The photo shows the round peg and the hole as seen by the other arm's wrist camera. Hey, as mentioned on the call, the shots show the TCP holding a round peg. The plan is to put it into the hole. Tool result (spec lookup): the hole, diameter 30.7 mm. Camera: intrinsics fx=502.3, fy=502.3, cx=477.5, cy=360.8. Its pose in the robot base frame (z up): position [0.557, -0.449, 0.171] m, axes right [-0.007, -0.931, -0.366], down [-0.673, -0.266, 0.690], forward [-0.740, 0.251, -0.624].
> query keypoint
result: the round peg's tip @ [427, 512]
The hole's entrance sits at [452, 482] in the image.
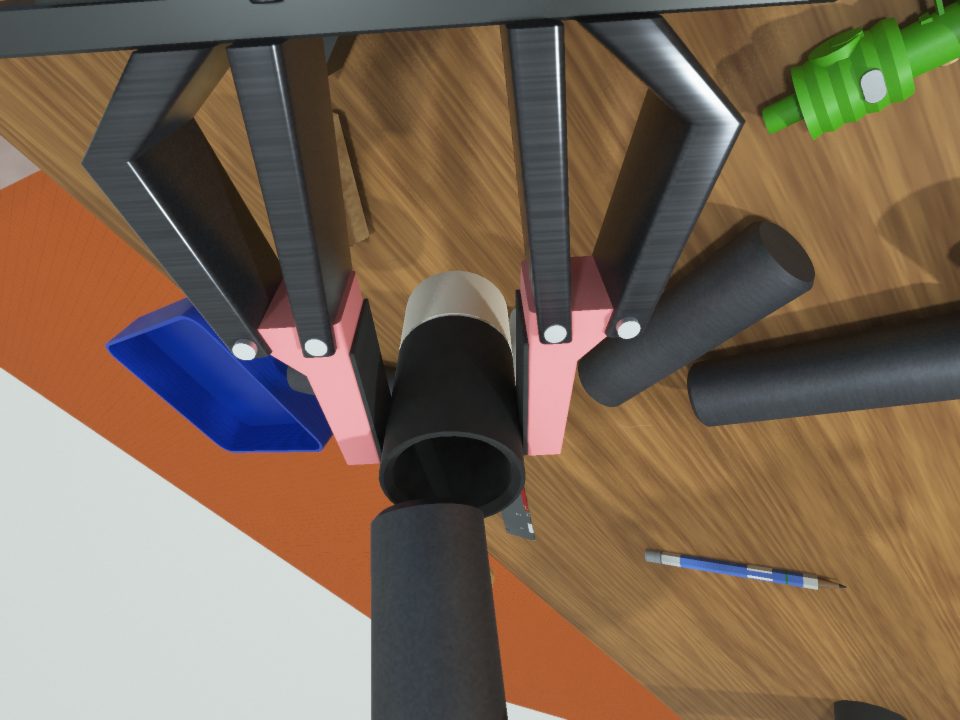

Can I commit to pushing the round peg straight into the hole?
No. Swing the round peg's tail end 7° to the left and 18° nearer to the camera, pivoting on its tip. Move the round peg 6 mm to the right and 4 mm nearer to the camera. Then guide it straight in.
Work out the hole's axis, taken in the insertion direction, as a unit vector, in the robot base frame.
[-0.14, 0.38, -0.91]
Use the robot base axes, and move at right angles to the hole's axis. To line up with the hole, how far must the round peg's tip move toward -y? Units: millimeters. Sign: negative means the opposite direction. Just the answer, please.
6
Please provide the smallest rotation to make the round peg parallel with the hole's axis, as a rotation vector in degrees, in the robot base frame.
[-6, 17, 8]
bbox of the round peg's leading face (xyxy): [378, 497, 473, 525]
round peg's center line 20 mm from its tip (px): [432, 601]
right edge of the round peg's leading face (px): [474, 508]
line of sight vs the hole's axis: 53°
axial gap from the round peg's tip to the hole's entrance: 7 mm
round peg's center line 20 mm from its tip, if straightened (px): [421, 593]
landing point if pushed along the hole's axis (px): [428, 489]
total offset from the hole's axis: 7 mm
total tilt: 19°
